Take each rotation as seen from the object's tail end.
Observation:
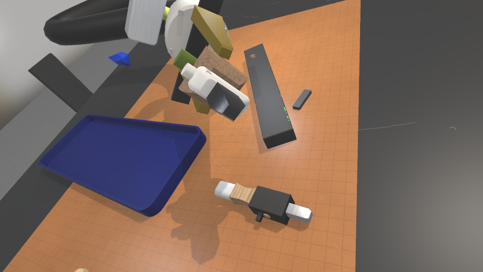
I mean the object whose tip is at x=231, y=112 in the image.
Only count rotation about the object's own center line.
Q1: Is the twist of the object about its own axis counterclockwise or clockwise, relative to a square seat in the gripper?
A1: counterclockwise
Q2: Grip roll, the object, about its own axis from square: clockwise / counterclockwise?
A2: counterclockwise
